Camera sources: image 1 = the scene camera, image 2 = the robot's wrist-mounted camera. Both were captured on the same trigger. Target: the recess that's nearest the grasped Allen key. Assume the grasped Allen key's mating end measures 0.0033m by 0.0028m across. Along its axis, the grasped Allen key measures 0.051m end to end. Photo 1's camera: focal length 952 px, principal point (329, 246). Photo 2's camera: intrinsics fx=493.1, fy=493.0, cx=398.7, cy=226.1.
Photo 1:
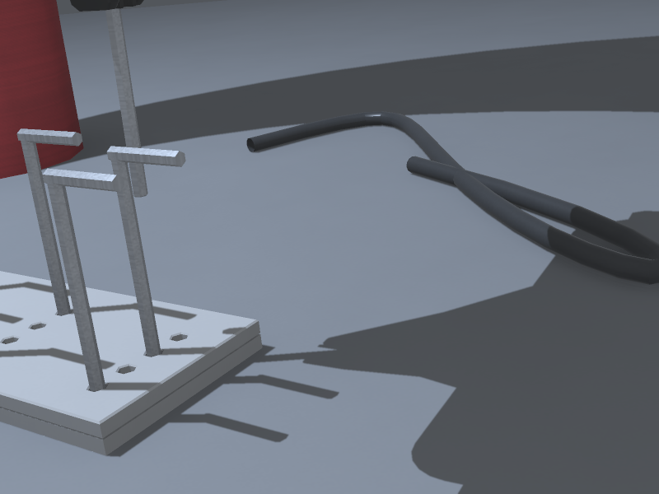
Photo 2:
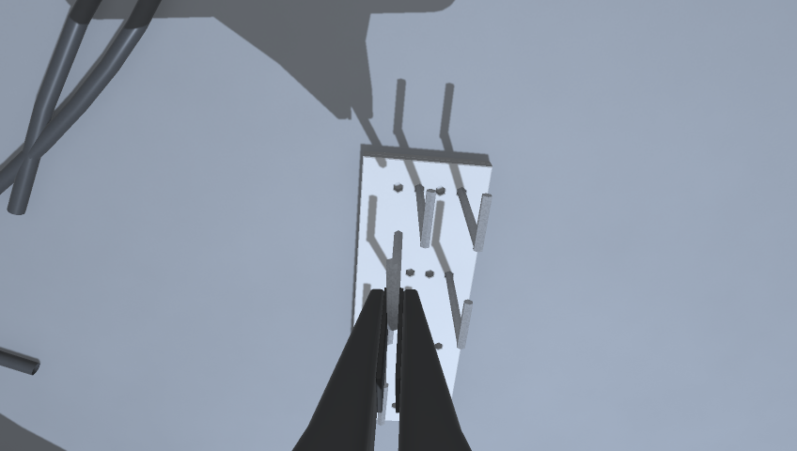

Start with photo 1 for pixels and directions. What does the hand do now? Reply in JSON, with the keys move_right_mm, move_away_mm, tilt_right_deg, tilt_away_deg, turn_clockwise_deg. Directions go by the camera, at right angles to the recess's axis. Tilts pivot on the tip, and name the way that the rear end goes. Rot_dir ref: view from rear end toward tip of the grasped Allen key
{"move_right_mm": 3.0, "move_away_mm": -2.6, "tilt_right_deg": -1, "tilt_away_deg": -1, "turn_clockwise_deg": 5}
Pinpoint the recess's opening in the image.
(179, 336)
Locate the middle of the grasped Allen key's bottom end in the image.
(141, 195)
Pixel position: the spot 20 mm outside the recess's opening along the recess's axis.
(165, 255)
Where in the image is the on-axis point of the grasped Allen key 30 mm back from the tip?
(120, 57)
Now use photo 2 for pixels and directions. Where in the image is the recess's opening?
(398, 187)
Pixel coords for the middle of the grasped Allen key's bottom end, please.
(398, 234)
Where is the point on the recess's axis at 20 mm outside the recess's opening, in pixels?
(398, 207)
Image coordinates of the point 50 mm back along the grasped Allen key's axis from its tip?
(392, 323)
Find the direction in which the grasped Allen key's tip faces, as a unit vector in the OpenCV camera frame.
[0.03, -0.43, 0.90]
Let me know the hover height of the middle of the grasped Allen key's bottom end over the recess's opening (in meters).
0.034 m
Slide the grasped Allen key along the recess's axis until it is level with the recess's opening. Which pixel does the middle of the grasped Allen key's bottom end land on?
(398, 197)
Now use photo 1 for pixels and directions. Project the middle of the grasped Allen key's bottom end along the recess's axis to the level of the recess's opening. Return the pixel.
(165, 334)
